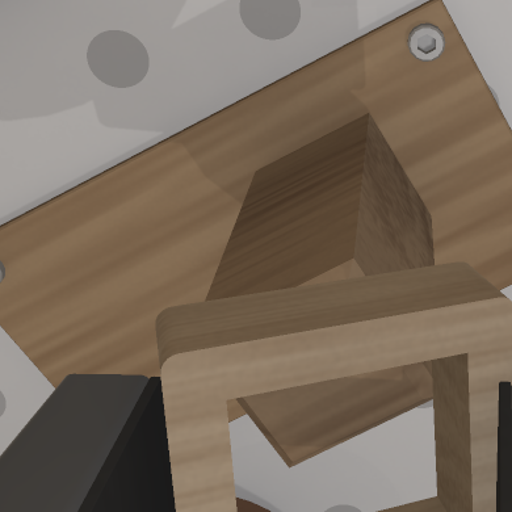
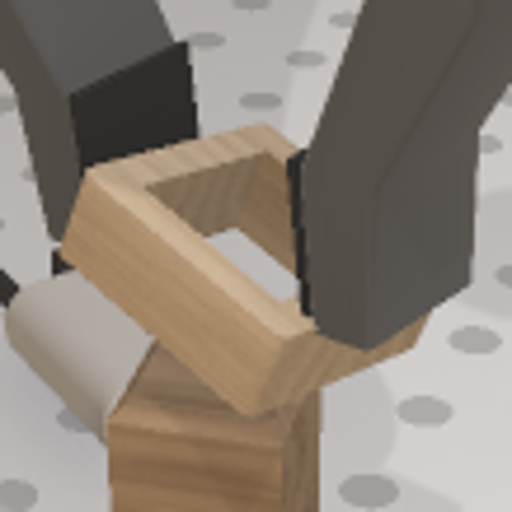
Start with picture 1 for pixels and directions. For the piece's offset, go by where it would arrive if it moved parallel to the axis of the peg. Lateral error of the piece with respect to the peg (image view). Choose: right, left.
Right
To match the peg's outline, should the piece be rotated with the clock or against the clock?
against
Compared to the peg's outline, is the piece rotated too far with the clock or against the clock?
with
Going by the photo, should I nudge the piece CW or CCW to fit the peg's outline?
Nudge it 28° CCW.
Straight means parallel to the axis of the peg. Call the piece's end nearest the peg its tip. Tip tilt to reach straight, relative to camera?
12° toward the camera.
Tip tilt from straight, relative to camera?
12° away from the camera.
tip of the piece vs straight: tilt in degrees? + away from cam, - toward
+12°
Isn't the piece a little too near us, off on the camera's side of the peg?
Yes
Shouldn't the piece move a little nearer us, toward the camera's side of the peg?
No
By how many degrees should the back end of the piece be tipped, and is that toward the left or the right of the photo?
15°, toward the left.
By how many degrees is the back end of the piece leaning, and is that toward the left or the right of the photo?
15°, toward the right.
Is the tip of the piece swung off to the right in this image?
No.
